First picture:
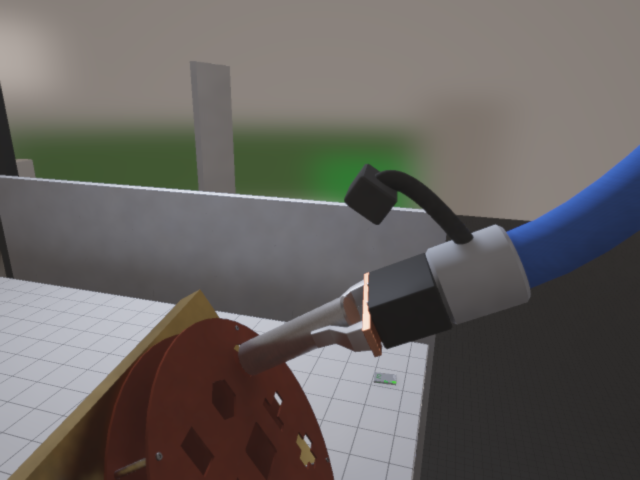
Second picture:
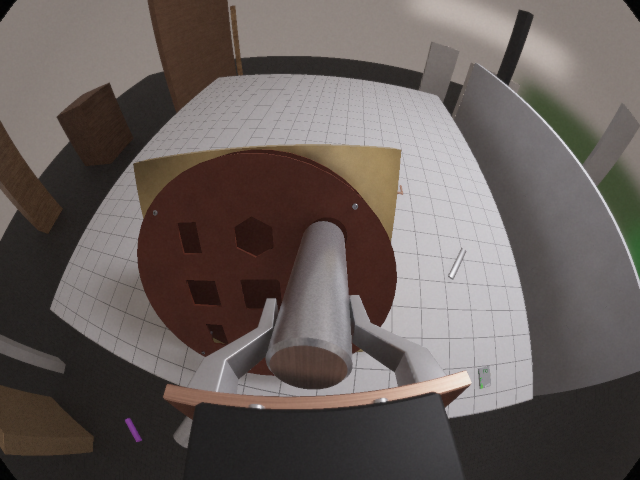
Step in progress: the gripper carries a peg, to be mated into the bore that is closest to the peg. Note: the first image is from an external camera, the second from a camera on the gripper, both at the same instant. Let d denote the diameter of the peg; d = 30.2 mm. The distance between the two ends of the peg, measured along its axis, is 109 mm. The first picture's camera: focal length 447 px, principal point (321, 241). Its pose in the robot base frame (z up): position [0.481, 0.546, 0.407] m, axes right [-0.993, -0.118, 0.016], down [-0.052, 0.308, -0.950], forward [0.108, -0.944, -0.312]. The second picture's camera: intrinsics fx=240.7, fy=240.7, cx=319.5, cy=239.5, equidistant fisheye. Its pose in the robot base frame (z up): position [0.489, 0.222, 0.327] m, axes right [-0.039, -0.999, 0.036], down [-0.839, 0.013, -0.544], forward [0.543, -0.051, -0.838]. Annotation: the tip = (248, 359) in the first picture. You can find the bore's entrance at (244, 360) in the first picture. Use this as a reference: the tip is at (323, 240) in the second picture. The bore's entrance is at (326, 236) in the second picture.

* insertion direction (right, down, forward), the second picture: [-0.05, -0.43, 0.90]
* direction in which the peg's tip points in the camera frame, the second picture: [0.06, -0.40, 0.91]
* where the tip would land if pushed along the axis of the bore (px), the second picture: (322, 237)
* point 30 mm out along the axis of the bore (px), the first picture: (271, 346)
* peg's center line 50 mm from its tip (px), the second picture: (319, 277)
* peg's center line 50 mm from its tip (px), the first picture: (293, 339)
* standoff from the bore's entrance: 5.5 mm
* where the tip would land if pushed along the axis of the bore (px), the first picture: (243, 361)
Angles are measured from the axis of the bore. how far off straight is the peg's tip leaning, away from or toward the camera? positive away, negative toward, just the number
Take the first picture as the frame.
+7°
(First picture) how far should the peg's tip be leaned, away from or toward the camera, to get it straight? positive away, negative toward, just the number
-7°
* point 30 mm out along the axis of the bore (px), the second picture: (330, 256)
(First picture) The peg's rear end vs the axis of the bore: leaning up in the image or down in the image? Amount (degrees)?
down, 1°
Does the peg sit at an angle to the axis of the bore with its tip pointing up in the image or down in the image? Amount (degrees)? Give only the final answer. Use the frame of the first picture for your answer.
up, 1°
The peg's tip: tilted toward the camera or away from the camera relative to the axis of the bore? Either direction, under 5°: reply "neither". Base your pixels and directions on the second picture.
neither
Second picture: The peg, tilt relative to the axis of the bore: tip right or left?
right
